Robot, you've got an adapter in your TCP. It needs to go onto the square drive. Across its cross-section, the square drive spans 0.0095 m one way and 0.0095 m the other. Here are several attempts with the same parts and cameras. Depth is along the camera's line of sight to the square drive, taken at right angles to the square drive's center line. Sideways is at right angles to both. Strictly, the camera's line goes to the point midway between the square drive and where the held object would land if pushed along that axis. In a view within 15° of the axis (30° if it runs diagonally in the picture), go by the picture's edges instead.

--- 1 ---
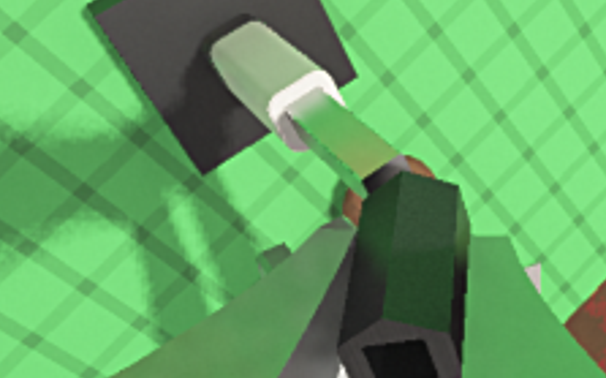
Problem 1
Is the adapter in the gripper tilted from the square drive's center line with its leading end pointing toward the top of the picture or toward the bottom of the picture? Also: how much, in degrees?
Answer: Up, 32°
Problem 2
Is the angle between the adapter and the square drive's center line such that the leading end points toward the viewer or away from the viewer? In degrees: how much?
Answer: Away, 12°
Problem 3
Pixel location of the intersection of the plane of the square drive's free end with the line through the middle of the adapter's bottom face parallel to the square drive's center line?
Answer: (394, 191)

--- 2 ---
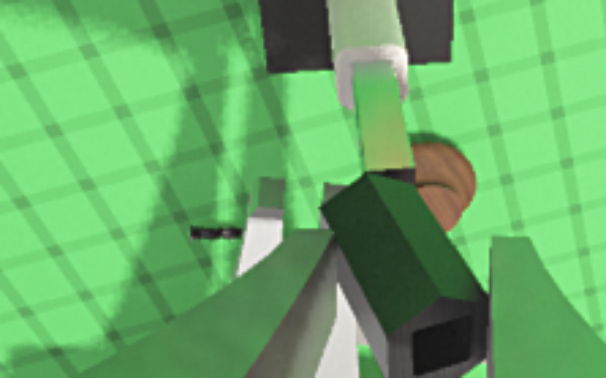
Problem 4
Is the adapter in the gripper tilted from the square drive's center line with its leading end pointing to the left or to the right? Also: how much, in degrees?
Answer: Left, 14°
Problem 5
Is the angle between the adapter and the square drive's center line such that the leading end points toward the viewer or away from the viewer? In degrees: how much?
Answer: Away, 1°
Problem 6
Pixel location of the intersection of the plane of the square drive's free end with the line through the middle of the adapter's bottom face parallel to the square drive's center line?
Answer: (364, 194)

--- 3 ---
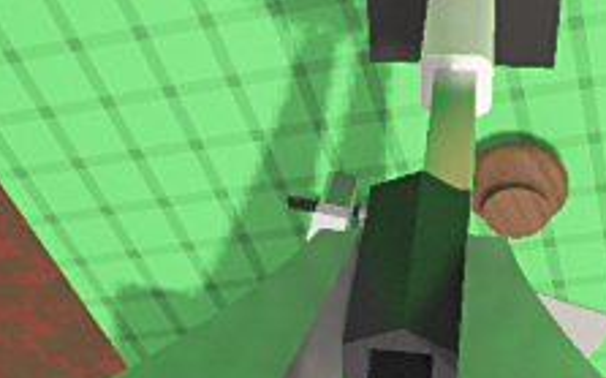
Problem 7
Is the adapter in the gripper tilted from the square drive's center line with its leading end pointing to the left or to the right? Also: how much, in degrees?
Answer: 0°
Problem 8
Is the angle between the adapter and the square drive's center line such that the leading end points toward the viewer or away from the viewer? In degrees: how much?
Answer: Toward, 3°
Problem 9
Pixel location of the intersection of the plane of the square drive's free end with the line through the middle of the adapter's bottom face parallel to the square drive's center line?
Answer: (421, 192)

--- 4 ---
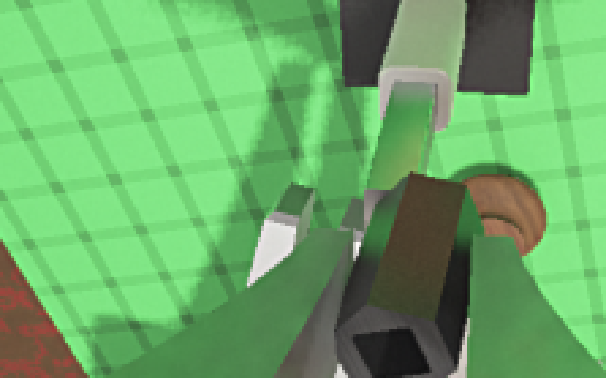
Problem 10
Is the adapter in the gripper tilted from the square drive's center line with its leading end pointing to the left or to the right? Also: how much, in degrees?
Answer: Right, 4°
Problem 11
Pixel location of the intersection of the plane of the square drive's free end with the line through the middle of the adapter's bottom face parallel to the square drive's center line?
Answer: (431, 213)
